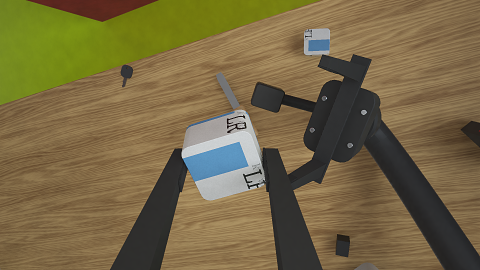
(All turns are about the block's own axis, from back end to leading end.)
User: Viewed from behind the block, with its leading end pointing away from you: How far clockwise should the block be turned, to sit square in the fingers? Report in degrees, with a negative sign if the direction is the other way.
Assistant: 17.8

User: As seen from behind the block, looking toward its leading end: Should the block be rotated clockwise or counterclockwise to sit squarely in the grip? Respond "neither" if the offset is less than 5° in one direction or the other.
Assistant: clockwise

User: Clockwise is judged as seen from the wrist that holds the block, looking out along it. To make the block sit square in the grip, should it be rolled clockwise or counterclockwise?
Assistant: clockwise

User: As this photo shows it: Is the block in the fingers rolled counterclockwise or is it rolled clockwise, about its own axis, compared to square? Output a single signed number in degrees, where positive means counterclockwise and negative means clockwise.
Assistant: 17.8
